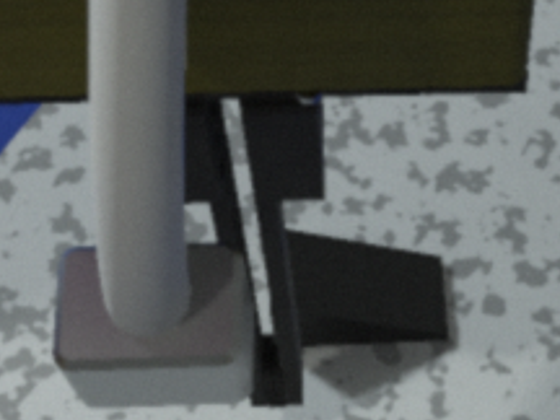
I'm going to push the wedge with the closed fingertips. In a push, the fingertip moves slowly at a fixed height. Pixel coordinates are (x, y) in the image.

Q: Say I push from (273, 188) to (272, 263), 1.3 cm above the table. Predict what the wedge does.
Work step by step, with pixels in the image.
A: In the image, it goes mostly down.
The center of mass is at (338, 291). Projected to the push's height, it's at (337, 280).
The push's line passes left of the center of mass.
Pushing down, left of the center of mass, turns it counterclockwise.
Answer: It slides, and turns counterclockwise by about 20° (seen from above).
